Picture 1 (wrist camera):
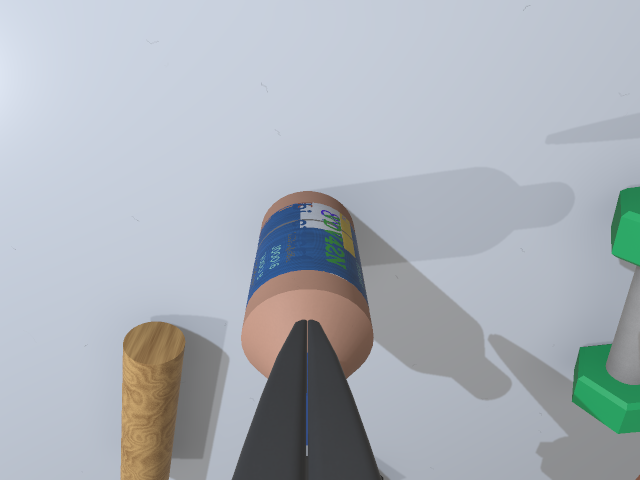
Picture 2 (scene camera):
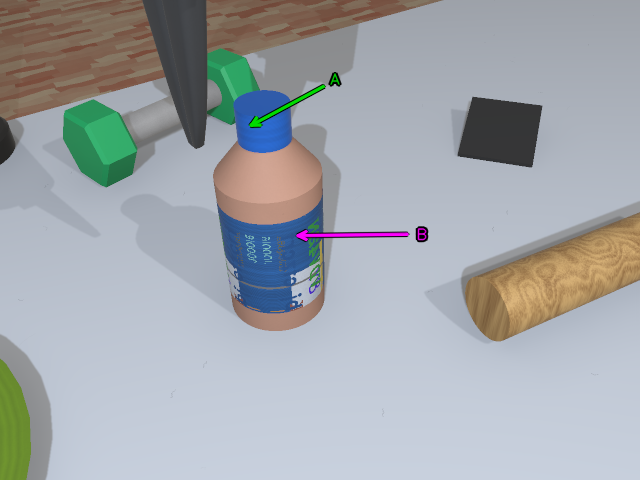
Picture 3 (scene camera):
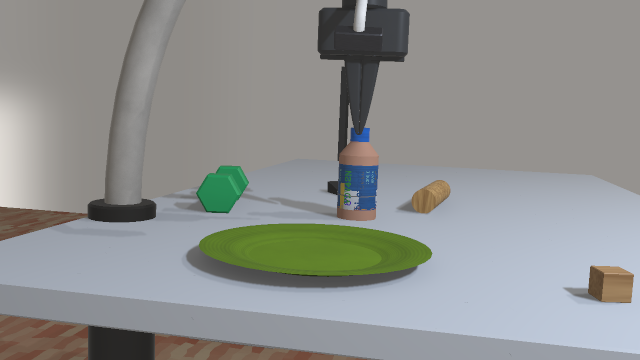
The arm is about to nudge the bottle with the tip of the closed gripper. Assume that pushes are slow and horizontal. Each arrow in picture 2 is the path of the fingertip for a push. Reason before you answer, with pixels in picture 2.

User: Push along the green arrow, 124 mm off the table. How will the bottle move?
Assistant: Center of mass: (272, 227)
Path: (323, 86) to (251, 125)
The push is 124 mm up, and the edge of the base is 29 mm past the center of mass.
Tipping takes table friction over about 0.2, and most tables have more.
Answer: It starts to tip over.
